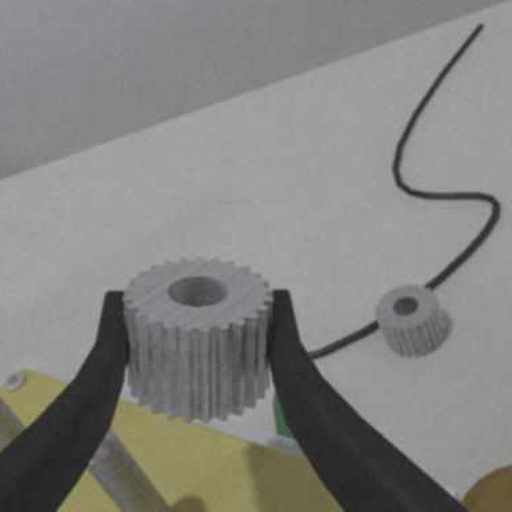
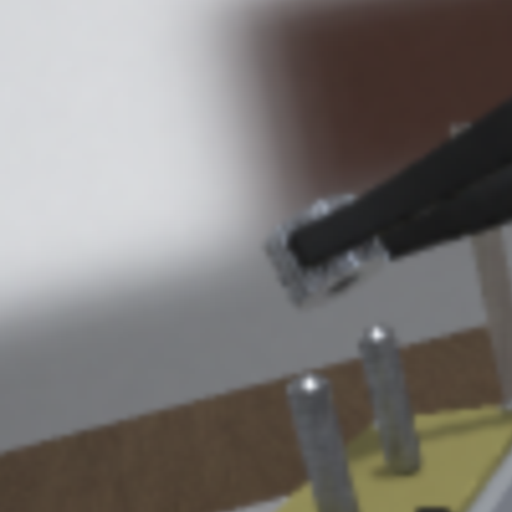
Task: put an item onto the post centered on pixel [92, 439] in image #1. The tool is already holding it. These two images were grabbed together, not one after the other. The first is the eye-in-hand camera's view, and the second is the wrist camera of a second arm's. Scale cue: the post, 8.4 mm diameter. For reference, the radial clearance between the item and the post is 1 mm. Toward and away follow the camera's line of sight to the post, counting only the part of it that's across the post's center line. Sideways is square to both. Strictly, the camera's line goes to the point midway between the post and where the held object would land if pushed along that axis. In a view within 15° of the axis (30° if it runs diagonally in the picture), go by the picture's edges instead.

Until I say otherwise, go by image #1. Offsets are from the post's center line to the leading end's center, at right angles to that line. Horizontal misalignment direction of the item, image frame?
right
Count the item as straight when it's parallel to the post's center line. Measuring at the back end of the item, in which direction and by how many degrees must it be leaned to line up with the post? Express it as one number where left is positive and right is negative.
+25°
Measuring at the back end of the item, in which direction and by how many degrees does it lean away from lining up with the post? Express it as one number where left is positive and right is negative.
-25°
